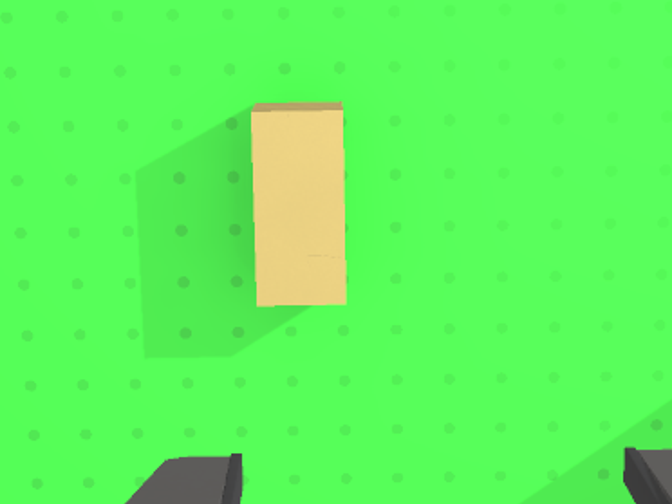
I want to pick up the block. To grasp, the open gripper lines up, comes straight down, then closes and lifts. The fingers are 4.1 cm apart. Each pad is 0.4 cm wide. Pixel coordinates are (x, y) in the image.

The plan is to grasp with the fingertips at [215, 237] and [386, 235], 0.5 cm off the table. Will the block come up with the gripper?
Yes.
